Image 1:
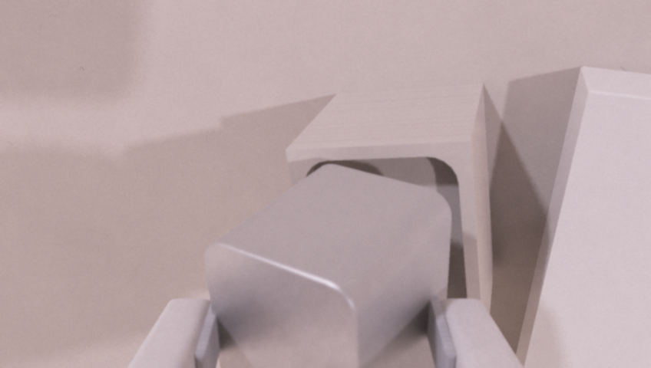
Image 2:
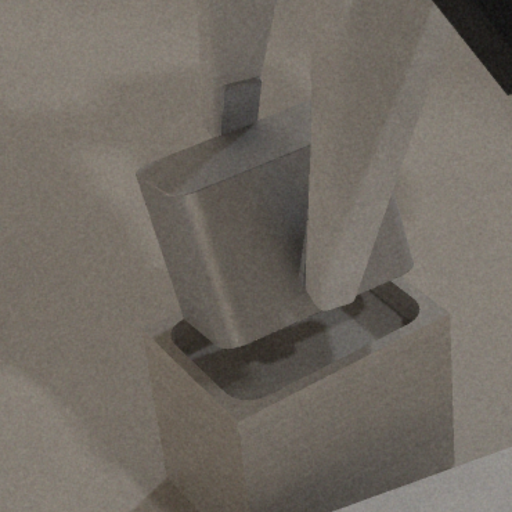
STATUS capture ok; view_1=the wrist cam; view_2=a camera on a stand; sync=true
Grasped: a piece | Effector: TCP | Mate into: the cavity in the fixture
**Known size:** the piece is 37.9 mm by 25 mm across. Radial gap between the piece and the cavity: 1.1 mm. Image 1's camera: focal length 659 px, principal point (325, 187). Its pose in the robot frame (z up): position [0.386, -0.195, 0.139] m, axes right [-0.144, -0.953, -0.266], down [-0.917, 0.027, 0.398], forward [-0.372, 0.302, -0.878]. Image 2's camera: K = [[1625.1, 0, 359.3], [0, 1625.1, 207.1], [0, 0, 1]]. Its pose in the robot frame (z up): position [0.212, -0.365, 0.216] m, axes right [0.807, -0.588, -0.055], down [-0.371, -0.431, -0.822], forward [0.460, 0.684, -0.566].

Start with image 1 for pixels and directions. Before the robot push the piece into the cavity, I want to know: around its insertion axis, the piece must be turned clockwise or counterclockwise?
Counterclockwise
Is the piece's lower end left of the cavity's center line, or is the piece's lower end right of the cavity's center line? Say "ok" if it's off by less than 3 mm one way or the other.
ok
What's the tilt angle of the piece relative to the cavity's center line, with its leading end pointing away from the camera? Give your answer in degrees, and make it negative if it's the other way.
-9
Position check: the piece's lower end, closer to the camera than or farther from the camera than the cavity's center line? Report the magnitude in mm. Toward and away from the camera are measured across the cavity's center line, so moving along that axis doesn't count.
1 mm closer
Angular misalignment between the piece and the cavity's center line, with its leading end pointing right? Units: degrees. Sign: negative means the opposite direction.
16
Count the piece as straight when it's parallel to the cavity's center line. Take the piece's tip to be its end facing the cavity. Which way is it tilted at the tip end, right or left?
right
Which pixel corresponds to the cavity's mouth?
(388, 261)
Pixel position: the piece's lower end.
(380, 273)
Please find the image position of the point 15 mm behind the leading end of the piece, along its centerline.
(333, 321)
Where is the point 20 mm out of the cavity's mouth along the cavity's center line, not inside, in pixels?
(364, 326)
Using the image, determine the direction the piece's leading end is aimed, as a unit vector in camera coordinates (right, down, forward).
[0.55, -0.41, 0.73]
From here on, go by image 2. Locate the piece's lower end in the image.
(297, 291)
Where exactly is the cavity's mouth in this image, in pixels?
(295, 321)
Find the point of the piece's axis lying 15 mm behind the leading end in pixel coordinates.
(274, 214)
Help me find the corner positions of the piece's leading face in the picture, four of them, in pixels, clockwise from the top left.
(177, 314), (361, 235), (422, 267), (226, 354)
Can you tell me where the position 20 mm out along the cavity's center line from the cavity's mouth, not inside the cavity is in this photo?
(286, 229)
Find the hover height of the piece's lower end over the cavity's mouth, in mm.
6
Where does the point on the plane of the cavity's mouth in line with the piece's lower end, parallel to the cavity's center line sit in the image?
(300, 317)
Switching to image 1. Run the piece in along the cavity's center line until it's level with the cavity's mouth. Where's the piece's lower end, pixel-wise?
(386, 256)
